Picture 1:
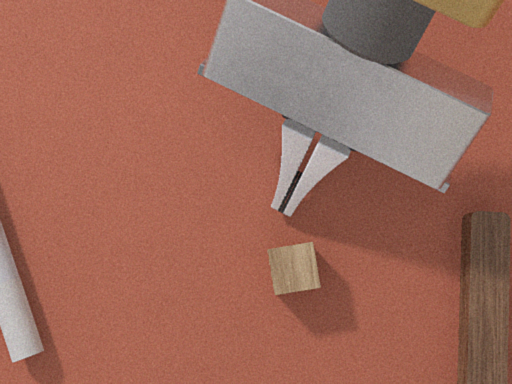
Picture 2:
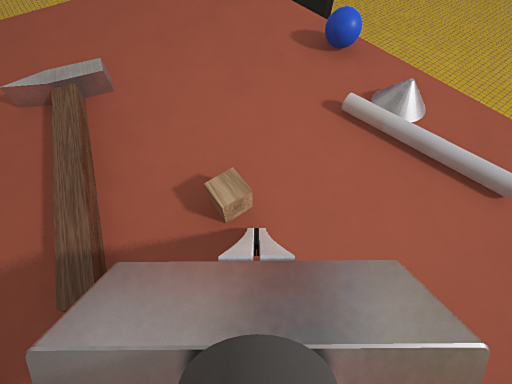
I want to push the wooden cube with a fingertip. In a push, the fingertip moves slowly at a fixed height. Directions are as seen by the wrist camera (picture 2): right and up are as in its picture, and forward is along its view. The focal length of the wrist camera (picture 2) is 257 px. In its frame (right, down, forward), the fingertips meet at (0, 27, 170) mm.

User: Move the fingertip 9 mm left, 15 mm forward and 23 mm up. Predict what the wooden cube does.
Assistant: It slides, and turns counterclockwise by about 30° (seen from above).

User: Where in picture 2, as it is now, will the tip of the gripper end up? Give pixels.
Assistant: (244, 197)

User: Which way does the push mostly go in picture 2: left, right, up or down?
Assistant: up

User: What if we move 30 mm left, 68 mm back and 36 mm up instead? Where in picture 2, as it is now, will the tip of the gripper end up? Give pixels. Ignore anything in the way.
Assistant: (181, 168)

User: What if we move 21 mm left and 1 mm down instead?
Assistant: (224, 234)

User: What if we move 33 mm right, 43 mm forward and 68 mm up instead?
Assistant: (295, 142)
